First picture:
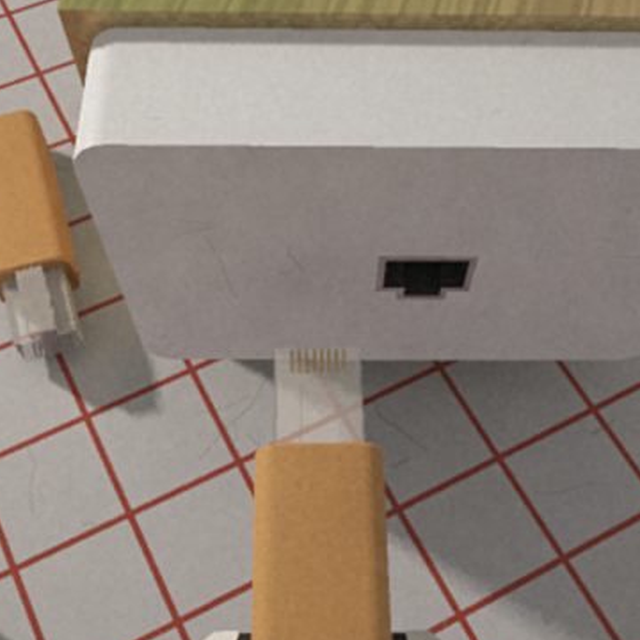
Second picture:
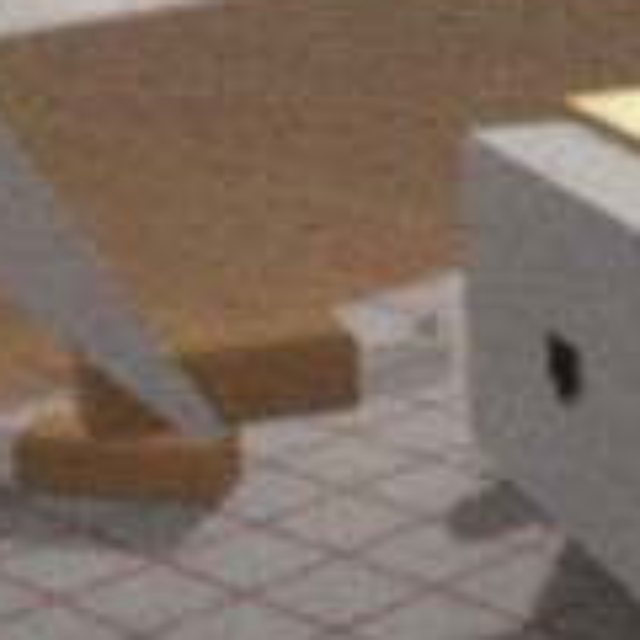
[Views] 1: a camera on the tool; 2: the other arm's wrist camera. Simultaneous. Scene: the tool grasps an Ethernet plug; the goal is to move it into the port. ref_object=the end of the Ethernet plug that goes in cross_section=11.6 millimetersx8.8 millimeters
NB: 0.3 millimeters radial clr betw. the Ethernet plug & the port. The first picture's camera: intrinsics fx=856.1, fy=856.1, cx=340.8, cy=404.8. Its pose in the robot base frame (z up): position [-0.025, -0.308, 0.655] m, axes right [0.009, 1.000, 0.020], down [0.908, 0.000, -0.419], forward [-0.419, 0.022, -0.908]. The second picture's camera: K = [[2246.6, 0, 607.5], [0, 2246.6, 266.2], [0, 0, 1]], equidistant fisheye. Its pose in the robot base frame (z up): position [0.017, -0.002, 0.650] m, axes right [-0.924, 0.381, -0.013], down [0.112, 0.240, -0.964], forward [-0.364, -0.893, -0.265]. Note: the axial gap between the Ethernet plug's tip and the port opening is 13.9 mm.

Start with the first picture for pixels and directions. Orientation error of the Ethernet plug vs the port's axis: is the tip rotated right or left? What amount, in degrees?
left, 0.8 degrees
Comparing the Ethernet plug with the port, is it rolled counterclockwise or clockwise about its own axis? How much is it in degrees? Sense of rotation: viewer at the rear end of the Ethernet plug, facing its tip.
0.0 degrees
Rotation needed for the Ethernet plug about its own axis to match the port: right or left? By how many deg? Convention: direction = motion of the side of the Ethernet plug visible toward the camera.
0.0 degrees
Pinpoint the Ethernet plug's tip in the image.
[318, 357]
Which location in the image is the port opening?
[425, 274]
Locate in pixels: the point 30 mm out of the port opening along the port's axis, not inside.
[436, 466]
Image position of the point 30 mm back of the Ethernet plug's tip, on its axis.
[320, 571]
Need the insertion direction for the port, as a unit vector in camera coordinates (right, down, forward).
[-0.01, -0.91, 0.42]
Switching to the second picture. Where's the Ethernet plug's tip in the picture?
[440, 346]
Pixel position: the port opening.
[564, 364]
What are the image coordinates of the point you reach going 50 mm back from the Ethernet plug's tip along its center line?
[114, 390]
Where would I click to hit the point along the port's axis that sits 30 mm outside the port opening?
[367, 391]
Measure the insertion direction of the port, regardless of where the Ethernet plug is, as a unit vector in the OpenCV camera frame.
[0.92, -0.11, 0.36]
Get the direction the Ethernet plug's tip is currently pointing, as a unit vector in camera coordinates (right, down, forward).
[0.92, -0.11, 0.38]
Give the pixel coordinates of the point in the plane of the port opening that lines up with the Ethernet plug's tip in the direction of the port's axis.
[527, 335]
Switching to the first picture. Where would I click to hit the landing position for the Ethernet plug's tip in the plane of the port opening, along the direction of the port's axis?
[318, 273]
